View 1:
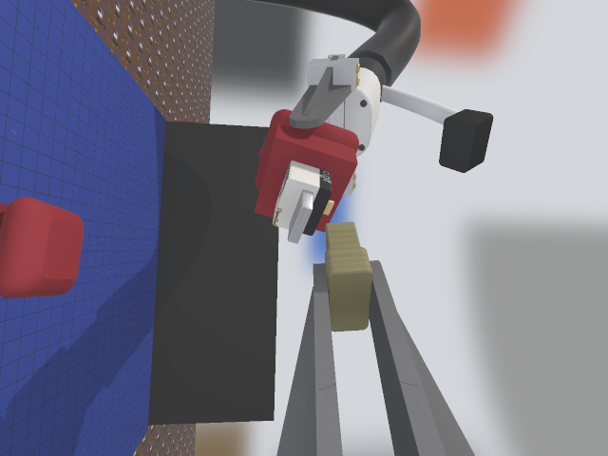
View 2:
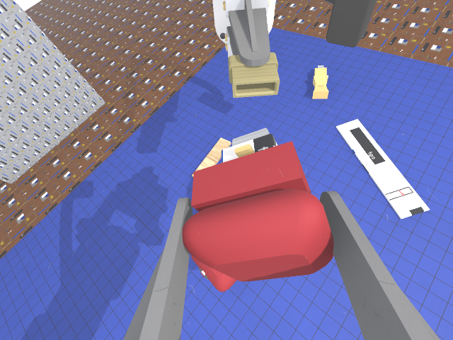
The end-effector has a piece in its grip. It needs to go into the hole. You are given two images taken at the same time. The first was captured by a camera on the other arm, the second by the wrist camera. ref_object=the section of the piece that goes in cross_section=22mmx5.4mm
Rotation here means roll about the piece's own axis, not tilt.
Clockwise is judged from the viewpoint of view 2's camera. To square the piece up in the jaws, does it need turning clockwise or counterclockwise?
clockwise
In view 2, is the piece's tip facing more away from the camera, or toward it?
away
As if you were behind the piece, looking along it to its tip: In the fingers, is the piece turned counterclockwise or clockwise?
counterclockwise
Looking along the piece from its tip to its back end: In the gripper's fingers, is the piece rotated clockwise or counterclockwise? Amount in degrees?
22° clockwise
